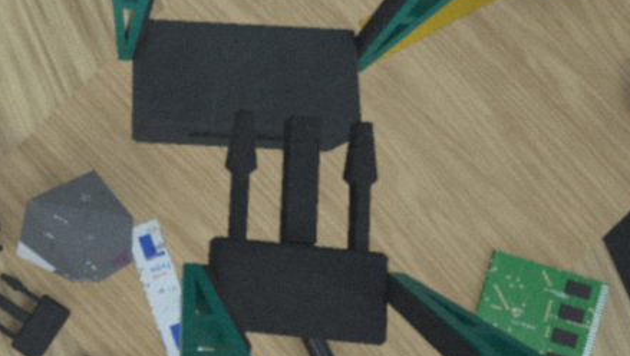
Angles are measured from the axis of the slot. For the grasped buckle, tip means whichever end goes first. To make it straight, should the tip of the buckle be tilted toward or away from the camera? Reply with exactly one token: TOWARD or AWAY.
AWAY

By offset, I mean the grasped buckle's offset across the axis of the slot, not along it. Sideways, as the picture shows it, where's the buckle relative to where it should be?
Too far right

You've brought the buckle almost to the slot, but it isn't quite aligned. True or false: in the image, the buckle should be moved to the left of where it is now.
True

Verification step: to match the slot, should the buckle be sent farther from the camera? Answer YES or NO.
YES

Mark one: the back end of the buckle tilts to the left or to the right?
left
